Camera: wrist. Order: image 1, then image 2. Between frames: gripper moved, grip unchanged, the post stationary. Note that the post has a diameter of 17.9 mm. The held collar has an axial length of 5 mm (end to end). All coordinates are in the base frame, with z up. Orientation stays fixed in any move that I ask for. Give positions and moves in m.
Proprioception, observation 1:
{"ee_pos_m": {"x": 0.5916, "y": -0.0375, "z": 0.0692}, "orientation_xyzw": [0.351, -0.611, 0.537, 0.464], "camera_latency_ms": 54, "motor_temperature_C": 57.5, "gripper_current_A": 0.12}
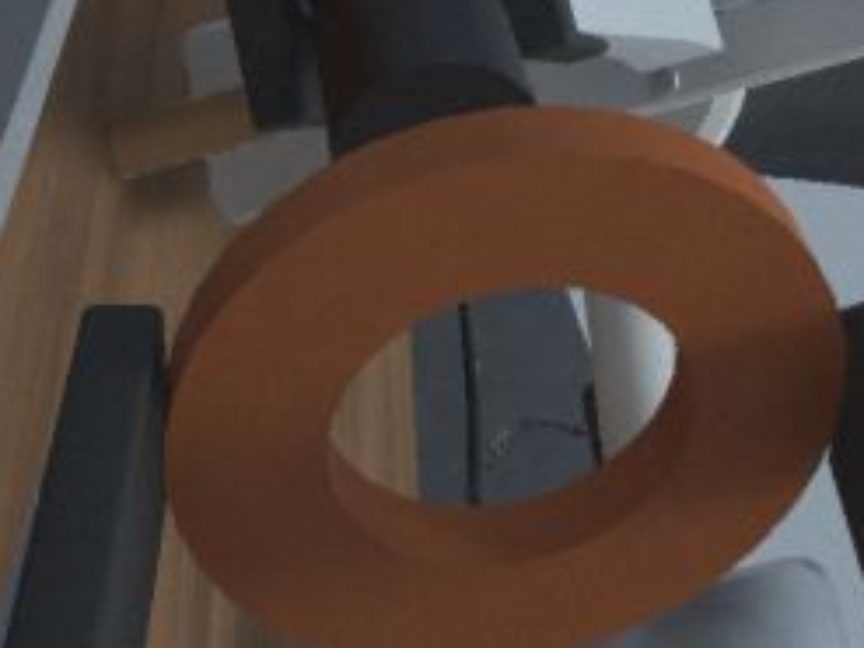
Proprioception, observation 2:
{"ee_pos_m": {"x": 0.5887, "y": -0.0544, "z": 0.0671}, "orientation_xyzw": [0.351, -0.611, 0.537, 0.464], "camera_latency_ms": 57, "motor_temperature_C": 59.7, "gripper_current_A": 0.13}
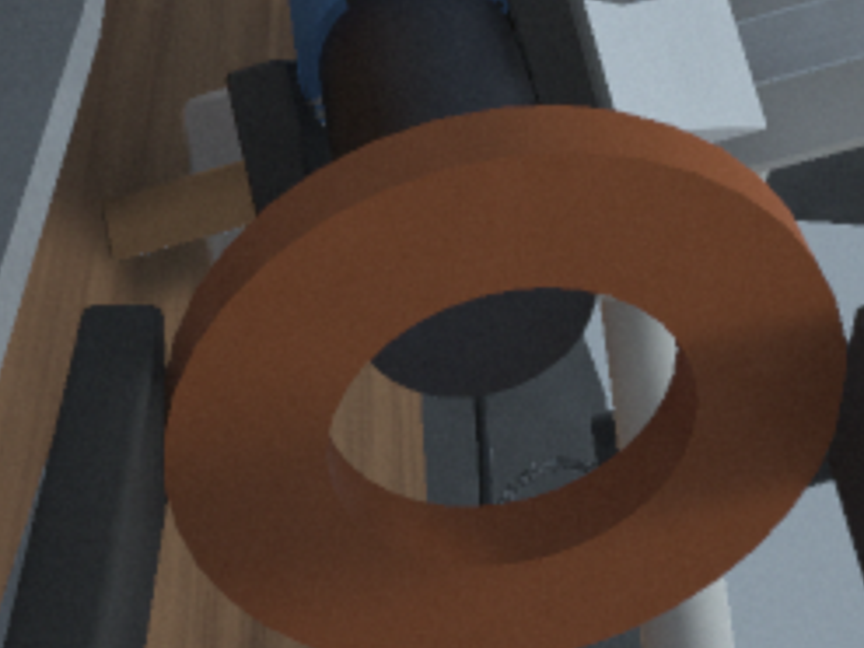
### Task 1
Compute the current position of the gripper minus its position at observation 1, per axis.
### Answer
{"x": -0.0029, "y": -0.0169, "z": -0.0021}
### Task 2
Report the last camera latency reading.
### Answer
57 ms
